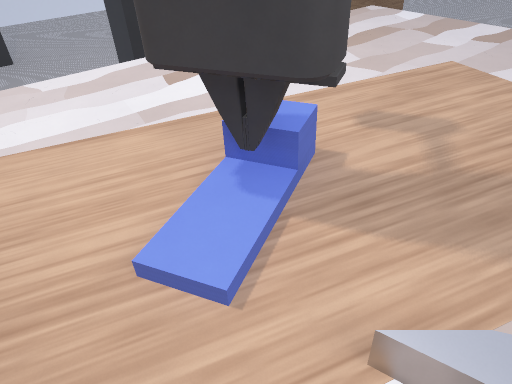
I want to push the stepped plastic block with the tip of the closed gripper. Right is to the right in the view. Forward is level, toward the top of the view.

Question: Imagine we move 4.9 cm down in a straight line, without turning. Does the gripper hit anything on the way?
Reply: Yes.
